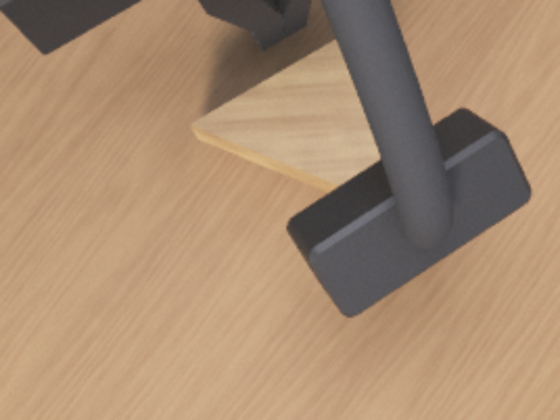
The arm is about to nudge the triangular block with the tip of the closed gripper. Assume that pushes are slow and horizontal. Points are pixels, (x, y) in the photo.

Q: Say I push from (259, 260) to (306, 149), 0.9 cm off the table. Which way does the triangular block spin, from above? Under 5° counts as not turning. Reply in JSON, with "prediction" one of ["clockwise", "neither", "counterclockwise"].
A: {"prediction": "neither"}
